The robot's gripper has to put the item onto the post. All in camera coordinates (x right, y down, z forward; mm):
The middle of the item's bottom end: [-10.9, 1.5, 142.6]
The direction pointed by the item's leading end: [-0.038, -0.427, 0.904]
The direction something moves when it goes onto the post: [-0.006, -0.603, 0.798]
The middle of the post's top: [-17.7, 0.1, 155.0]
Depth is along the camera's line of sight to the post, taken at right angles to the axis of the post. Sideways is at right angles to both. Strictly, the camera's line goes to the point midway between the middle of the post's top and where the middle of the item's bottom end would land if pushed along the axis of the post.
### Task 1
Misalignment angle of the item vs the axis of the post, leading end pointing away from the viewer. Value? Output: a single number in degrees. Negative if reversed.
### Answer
12
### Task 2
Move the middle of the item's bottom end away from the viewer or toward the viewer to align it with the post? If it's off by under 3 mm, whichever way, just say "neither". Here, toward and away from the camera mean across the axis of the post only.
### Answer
Away
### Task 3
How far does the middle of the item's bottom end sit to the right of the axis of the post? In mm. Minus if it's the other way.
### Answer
6
